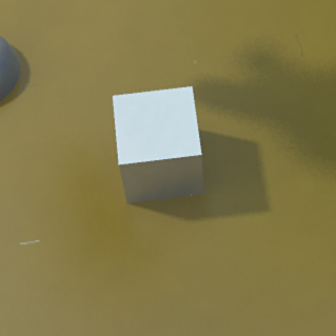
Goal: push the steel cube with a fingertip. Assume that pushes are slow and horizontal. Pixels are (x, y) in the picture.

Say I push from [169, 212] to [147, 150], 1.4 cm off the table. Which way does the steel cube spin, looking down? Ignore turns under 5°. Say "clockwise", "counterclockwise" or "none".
clockwise
